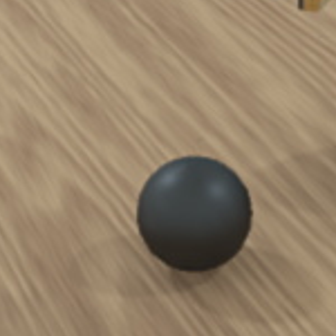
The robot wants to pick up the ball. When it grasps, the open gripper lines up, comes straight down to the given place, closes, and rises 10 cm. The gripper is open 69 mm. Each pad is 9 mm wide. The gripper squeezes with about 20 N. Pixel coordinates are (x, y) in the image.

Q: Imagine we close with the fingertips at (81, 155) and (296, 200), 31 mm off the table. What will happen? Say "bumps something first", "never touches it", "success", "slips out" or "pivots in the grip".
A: slips out
